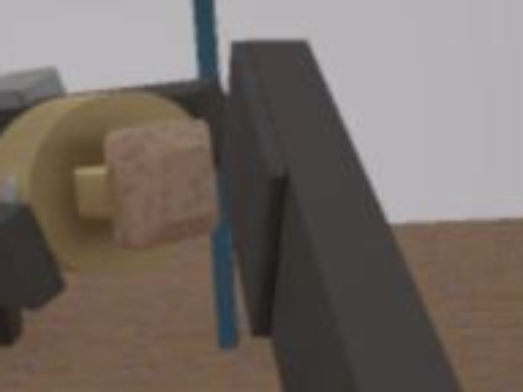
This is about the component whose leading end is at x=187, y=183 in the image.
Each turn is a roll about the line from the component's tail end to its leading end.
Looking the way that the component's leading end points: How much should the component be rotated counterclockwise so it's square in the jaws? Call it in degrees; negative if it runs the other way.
-19
